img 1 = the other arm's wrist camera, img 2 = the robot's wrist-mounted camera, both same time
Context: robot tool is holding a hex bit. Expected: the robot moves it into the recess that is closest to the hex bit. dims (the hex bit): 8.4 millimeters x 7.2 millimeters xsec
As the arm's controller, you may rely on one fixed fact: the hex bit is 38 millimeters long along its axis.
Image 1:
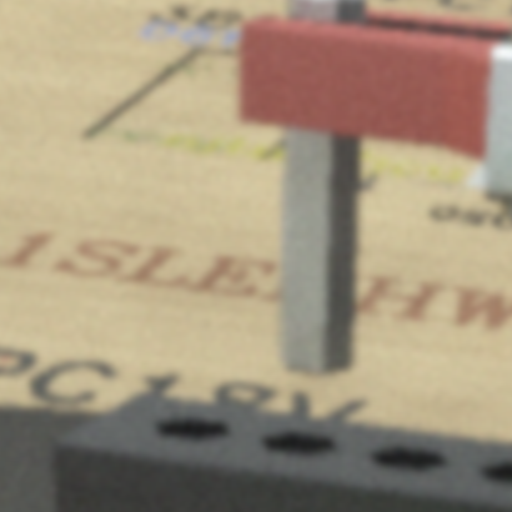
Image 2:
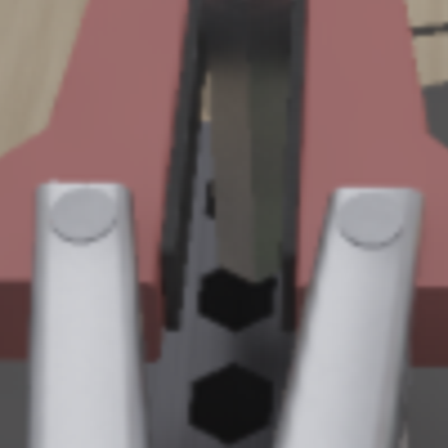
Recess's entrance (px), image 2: [237, 295]
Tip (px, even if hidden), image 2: [257, 249]

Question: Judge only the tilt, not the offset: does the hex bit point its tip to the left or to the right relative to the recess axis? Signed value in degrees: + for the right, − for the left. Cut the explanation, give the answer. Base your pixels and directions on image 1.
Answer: 0
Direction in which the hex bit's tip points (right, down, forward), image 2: [-0.02, 0.79, 0.61]

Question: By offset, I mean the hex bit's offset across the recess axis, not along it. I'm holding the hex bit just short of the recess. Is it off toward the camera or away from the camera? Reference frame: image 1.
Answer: It's off away from the camera.

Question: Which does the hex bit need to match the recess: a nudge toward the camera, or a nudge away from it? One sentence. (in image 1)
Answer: It needs a nudge toward the camera.
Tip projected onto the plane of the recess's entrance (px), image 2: [258, 301]

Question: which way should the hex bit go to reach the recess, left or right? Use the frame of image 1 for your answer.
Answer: left

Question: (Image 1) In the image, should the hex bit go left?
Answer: Yes
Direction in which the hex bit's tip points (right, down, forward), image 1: [-0.07, 0.91, 0.41]
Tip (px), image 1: [315, 366]
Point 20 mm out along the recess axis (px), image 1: [305, 254]
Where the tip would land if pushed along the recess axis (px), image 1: [312, 439]
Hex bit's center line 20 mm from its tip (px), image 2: [252, 105]
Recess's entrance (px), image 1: [299, 443]
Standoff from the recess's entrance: 8.0 mm
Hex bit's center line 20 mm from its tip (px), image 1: [321, 173]

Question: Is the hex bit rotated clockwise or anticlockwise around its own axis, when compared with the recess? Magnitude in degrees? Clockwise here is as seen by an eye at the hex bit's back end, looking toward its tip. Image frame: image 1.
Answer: 1 degree clockwise
